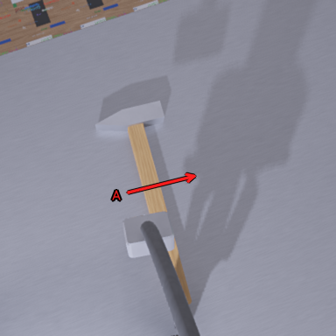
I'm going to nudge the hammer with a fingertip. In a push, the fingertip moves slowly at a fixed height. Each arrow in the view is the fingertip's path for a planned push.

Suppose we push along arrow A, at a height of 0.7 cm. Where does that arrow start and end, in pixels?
From (128, 192) to (194, 176)

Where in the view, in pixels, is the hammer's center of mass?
(138, 131)

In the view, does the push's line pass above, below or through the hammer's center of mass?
Below it

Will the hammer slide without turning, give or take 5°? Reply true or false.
false
